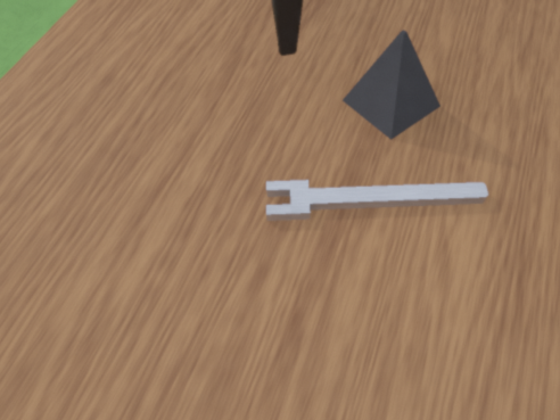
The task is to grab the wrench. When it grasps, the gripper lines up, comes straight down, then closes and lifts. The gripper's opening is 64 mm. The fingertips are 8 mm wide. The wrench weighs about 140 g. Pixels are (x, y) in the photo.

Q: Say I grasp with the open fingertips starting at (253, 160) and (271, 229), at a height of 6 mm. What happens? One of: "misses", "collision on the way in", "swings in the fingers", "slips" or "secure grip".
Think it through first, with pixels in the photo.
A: Way in: clear.
The fingers overlap it by 2 mm from their tips.
They meet a corner or a slope.
That's too steep for friction to hold.
Answer: slips
